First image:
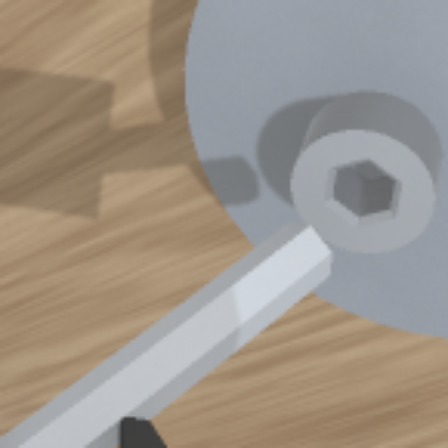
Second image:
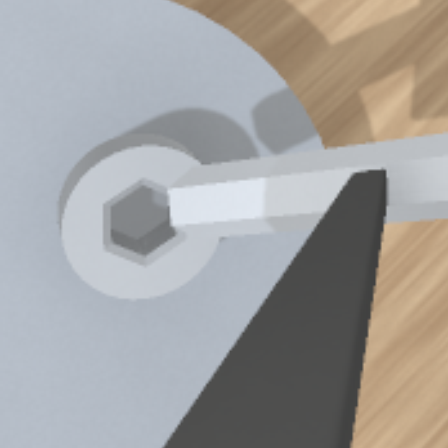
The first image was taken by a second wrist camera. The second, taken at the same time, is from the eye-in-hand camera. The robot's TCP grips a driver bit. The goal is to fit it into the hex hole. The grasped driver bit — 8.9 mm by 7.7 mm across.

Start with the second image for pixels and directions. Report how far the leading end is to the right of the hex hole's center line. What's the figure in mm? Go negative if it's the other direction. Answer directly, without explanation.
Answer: 4.7

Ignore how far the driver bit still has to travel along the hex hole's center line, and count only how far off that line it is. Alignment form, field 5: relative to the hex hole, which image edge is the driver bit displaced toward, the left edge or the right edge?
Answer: Right edge

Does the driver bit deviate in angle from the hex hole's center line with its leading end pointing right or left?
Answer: left

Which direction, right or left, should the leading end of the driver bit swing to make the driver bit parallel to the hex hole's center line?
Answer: right

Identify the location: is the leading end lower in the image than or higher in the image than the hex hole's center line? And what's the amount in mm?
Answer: 3.9 mm higher

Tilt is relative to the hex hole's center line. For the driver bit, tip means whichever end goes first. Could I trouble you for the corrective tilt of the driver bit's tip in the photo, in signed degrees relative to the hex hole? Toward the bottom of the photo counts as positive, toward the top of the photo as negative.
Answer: -11.0°

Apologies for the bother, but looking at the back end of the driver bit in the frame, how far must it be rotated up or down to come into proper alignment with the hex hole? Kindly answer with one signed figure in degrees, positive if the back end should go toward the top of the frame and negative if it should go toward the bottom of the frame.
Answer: -11.0°
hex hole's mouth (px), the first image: (362, 193)
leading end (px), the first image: (312, 246)
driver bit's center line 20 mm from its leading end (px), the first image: (202, 332)
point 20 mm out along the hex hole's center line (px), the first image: (336, 284)
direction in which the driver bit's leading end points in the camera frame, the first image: [0.75, -0.52, 0.42]
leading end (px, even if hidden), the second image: (192, 202)
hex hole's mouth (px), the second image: (144, 222)
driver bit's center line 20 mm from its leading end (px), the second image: (303, 191)
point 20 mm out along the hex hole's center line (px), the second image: (164, 259)
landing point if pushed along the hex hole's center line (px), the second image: (182, 189)
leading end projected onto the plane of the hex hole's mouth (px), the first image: (324, 208)

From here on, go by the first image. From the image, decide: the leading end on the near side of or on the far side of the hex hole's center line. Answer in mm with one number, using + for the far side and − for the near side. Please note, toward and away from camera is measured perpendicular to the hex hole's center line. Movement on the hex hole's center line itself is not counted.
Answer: 4.3

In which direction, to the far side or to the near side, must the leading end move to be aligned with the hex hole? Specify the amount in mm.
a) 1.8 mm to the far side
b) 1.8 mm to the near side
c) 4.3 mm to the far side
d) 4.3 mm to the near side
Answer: d
